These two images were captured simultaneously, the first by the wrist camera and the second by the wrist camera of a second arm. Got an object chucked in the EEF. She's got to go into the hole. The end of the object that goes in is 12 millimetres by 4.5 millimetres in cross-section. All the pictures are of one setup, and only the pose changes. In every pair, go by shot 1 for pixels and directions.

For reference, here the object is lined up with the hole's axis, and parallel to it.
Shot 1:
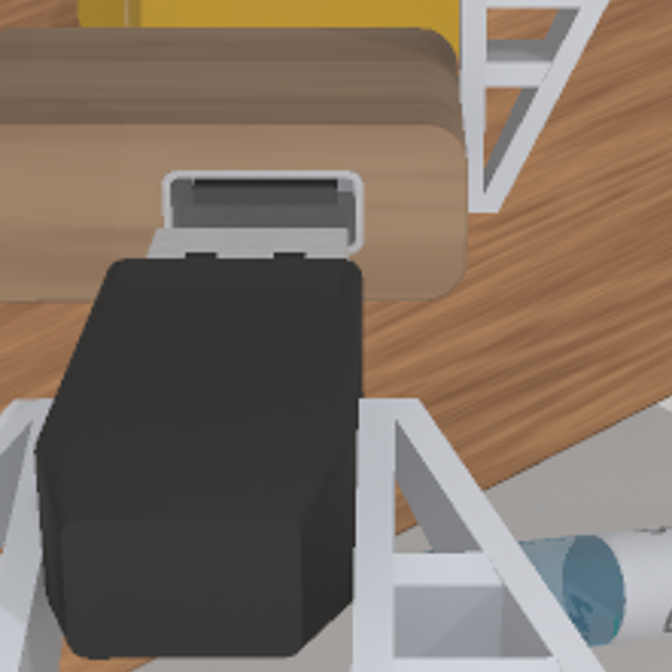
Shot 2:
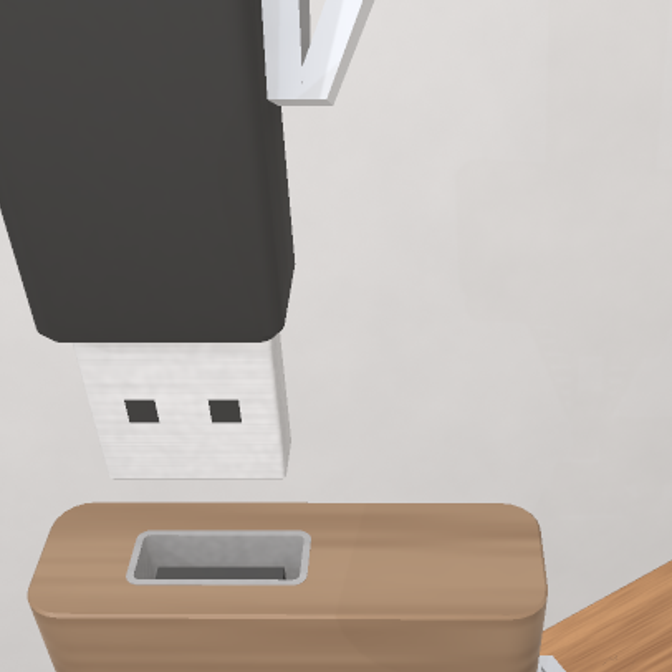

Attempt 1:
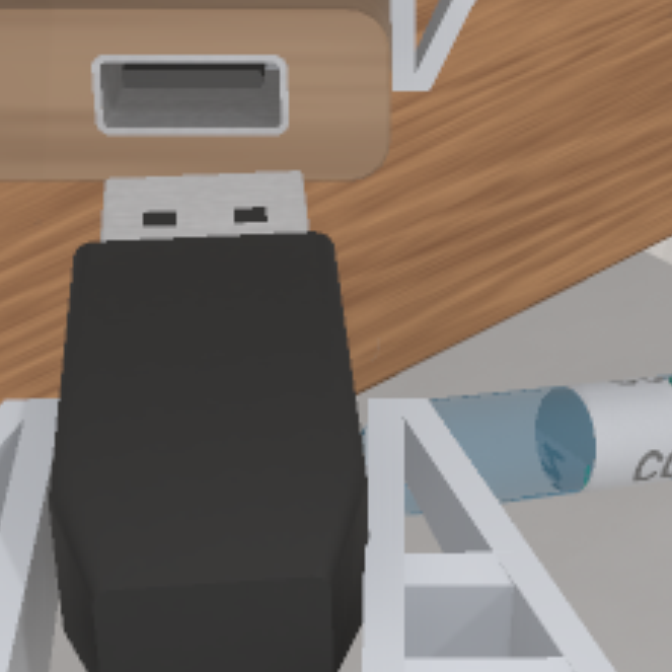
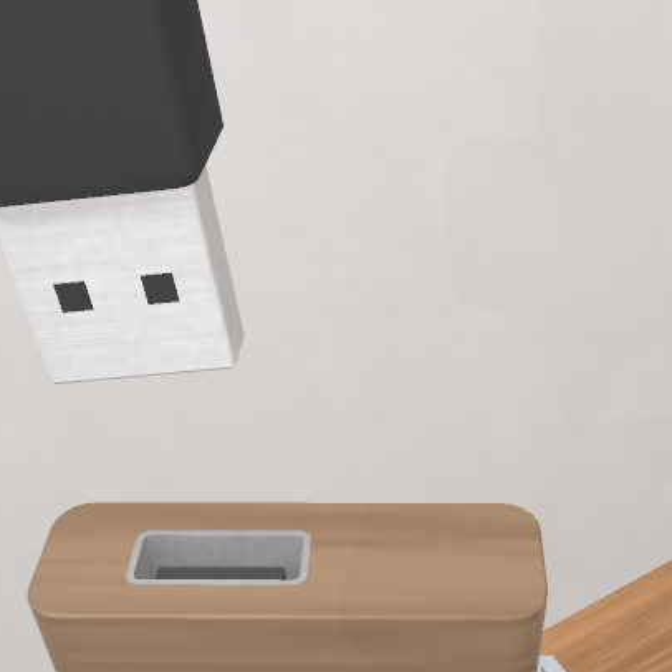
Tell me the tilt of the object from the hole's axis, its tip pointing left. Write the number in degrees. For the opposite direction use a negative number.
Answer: +7
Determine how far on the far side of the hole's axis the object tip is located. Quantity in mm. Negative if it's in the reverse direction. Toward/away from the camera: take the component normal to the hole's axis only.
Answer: +0.4
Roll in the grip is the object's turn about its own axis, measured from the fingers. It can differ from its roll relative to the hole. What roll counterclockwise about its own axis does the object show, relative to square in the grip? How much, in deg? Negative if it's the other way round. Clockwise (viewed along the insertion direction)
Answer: 0
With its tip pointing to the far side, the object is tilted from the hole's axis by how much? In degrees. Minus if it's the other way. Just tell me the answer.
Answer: -3
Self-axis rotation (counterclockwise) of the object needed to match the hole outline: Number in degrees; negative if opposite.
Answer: 0
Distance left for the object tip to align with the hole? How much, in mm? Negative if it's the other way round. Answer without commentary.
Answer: +2.7
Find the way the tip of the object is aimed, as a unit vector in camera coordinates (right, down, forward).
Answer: [-0.12, -0.51, 0.85]

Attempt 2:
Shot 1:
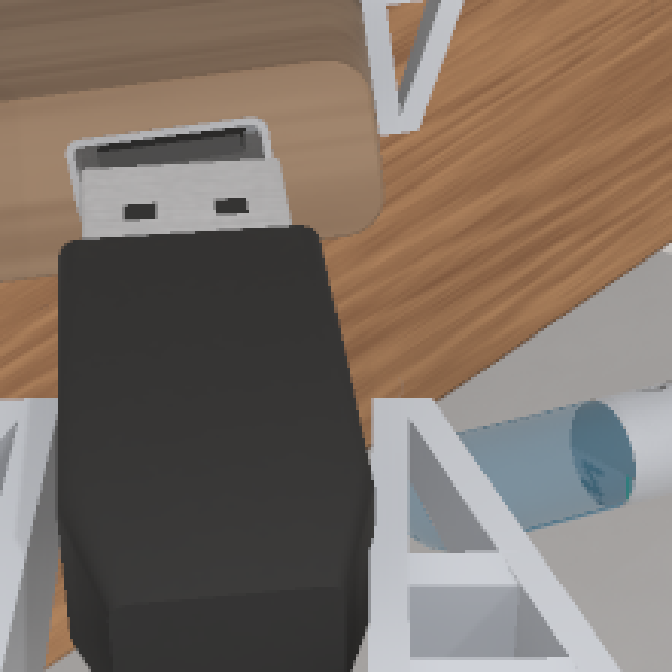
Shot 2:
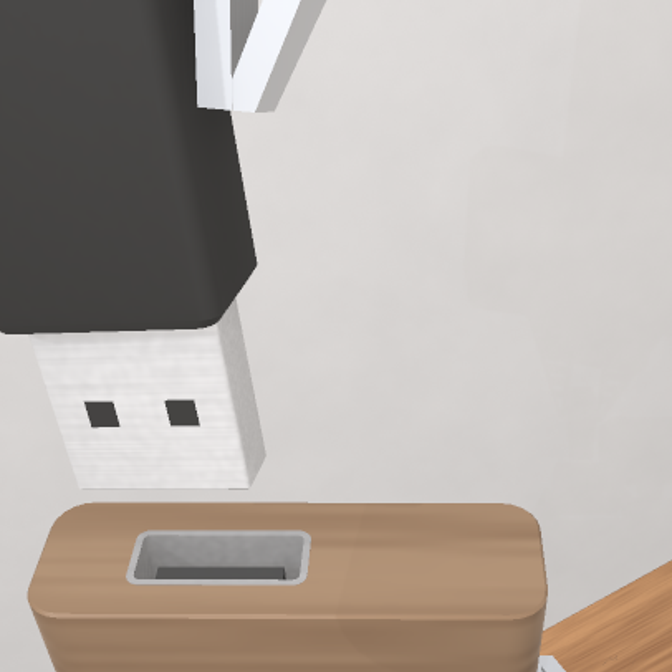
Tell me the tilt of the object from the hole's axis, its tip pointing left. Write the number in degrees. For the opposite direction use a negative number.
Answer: +7
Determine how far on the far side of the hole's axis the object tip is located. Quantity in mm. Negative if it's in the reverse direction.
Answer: -2.3
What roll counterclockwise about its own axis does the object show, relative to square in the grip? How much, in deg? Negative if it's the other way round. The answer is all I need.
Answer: -1
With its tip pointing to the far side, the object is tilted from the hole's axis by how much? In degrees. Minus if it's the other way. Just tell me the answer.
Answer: -7
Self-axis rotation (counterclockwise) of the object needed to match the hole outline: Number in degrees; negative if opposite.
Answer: +7
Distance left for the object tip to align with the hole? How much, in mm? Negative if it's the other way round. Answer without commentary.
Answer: +0.9
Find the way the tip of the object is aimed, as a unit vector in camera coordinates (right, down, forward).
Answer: [-0.17, -0.54, 0.83]

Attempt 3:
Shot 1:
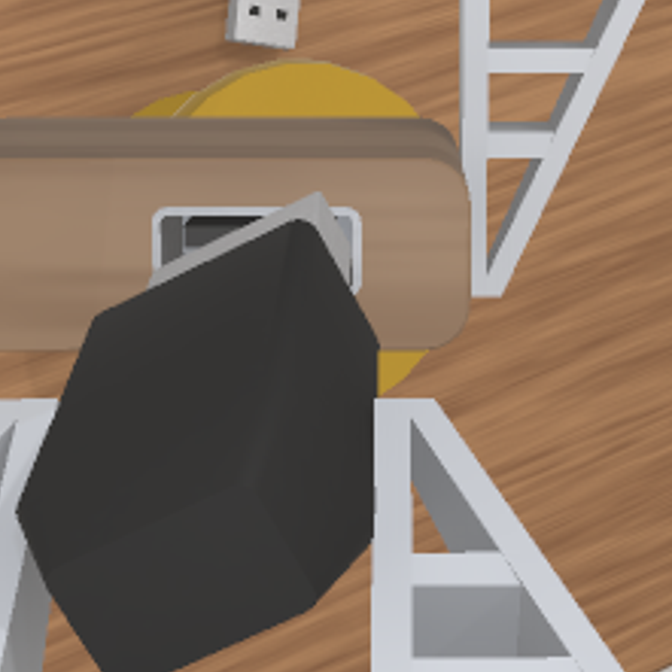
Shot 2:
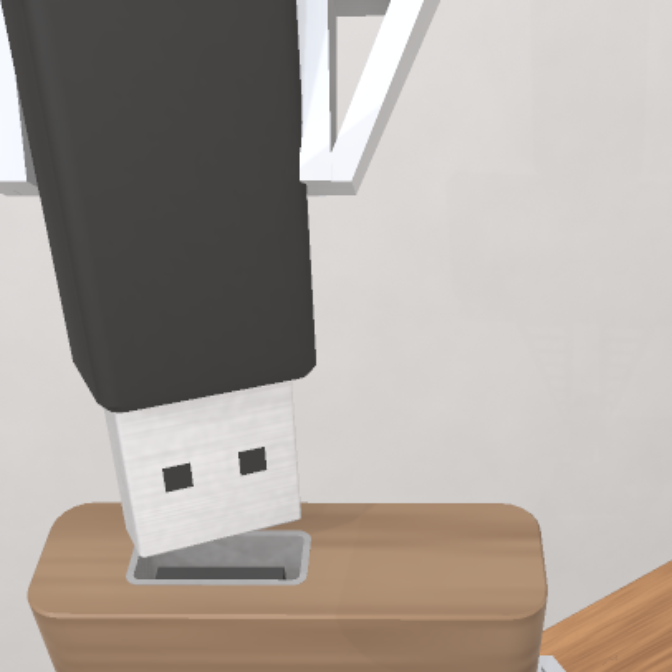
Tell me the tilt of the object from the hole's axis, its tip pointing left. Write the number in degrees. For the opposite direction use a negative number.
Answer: 0
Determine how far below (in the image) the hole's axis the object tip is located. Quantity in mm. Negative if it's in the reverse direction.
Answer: -0.1
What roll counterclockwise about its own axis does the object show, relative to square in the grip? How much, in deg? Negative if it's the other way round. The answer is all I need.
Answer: +27
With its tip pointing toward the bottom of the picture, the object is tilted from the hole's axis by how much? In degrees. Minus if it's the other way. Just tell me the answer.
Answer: -11
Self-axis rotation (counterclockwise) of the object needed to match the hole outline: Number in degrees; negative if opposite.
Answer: -27
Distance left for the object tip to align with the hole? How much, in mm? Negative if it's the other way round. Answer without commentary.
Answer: -0.1
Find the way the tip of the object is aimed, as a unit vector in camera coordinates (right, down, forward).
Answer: [-0.02, -0.36, 0.93]
